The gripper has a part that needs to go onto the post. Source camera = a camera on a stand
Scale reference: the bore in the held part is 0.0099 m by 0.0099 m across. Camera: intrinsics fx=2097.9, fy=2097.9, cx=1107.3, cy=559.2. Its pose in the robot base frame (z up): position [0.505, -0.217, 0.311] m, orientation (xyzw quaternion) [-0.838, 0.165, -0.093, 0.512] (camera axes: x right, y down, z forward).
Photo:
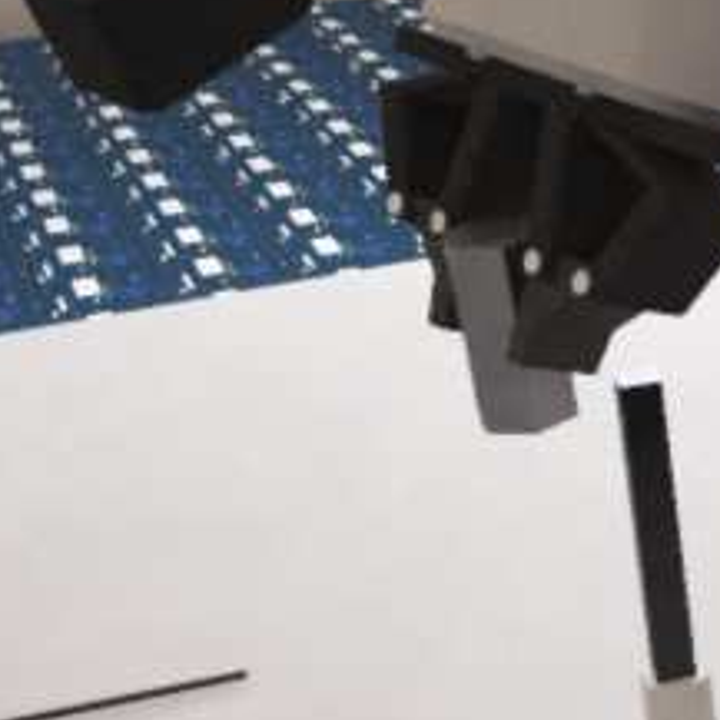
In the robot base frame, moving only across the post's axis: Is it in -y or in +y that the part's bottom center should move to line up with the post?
+y

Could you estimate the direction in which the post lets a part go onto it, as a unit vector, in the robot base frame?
[0.00, 0.00, -1.00]

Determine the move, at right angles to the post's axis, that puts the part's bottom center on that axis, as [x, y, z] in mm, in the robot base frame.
[25.8, 16.5, 0.0]

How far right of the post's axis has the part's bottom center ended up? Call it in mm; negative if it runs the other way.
-23.8

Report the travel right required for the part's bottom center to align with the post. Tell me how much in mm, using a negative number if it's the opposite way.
23.8

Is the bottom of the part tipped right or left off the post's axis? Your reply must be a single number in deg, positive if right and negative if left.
2

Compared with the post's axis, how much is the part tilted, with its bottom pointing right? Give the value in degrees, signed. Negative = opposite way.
2

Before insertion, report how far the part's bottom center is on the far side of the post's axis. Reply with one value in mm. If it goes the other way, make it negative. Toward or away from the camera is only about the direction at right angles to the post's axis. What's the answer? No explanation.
-19.3

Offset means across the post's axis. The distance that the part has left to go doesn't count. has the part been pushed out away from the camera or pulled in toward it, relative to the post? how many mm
pulled in toward the camera, 19.3 mm

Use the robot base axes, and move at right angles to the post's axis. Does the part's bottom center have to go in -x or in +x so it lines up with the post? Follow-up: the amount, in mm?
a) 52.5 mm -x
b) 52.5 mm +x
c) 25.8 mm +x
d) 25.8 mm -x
c

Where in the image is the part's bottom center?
(528, 415)

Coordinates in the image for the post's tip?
(637, 376)

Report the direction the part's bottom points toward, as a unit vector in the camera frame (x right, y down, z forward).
[0.04, 0.88, 0.47]

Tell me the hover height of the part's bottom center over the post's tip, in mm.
1.6

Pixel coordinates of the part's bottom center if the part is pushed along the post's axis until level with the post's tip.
(529, 422)

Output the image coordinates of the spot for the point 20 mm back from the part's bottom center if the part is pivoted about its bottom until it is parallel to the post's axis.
(515, 326)
